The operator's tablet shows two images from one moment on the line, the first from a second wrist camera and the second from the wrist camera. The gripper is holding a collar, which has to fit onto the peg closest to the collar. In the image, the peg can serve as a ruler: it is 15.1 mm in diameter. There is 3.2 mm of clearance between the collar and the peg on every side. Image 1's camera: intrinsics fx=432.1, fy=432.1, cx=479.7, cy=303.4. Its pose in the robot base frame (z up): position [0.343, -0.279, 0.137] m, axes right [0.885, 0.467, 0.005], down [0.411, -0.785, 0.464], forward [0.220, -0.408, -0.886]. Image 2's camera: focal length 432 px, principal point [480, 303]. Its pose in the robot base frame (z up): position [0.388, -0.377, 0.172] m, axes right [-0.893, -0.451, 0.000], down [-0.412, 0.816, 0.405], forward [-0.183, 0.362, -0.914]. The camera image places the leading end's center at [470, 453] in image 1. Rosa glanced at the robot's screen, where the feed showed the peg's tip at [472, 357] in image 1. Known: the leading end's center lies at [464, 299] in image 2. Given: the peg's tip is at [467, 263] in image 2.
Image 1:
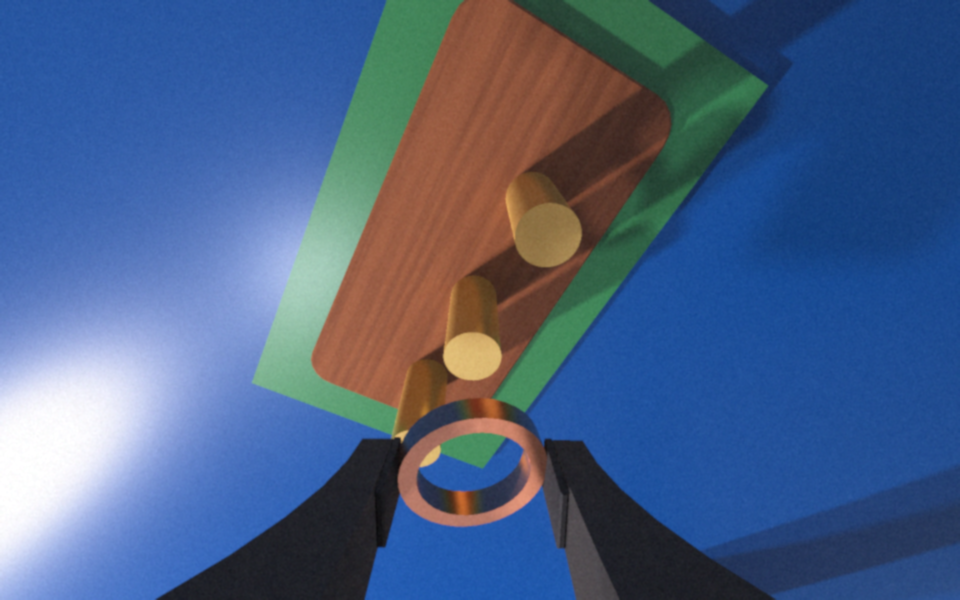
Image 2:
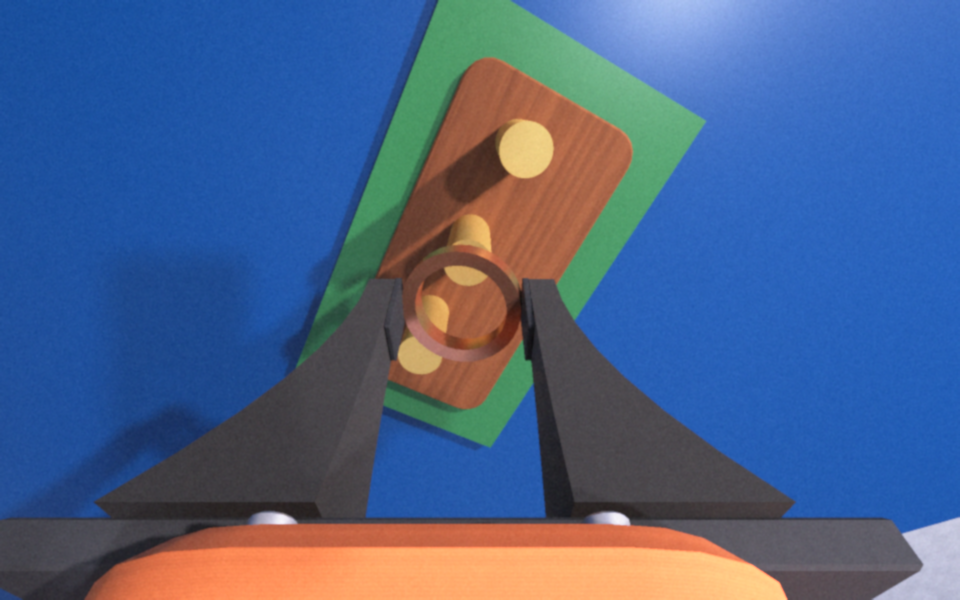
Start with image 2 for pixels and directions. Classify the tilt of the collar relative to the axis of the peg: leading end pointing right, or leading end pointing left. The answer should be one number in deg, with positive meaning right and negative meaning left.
7.8

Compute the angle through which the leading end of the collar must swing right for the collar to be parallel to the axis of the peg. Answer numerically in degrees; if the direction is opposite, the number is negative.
-7.8

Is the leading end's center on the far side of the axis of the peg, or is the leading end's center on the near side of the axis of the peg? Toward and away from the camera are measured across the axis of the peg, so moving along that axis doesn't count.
near side

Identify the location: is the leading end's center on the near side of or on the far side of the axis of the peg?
near side
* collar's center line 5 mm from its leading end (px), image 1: [474, 473]
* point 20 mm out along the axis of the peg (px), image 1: [471, 408]
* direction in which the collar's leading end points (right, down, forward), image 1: [-0.14, -0.45, 0.88]
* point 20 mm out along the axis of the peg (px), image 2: [465, 286]
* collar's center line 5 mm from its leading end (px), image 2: [460, 308]
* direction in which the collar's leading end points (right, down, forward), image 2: [0.14, -0.41, 0.90]
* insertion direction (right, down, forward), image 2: [0.00, -0.41, 0.91]
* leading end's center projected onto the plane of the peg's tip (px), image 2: [467, 259]
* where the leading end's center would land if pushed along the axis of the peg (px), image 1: [472, 360]
